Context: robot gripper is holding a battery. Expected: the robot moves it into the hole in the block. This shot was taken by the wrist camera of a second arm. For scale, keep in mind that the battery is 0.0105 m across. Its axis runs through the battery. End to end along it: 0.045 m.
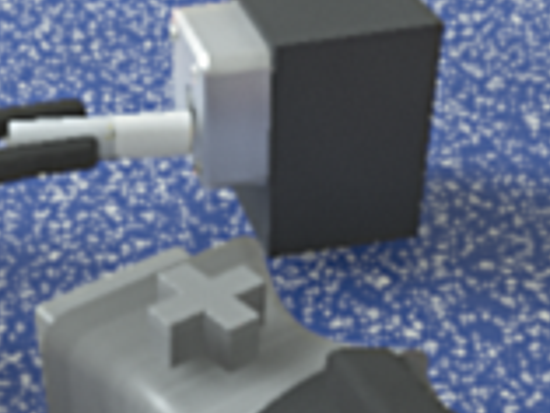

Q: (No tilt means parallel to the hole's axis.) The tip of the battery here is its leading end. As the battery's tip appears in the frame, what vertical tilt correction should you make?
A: Tip tilted up
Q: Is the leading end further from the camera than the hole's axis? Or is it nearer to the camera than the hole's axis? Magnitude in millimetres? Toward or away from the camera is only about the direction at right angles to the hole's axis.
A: Can't tell exactly from this view: probably between 9 mm nearer and 9 mm further. A closer look or another angle would help.
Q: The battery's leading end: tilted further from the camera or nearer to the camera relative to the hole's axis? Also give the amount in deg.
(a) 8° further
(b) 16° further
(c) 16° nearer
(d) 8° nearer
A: d
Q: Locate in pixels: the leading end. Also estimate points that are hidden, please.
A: (191, 133)
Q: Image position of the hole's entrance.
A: (190, 109)
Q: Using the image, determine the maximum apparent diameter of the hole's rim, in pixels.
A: 47 px
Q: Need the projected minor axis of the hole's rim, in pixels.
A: 9 px
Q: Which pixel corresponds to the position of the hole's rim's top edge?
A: (187, 85)
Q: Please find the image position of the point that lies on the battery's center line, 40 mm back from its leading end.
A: (26, 144)
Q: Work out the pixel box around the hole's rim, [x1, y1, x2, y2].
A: [185, 85, 195, 132]
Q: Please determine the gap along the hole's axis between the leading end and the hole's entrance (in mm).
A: 1 mm
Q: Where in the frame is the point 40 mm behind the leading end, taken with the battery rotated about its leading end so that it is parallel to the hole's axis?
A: (27, 156)
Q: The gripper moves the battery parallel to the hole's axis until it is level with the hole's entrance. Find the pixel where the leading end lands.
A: (196, 132)
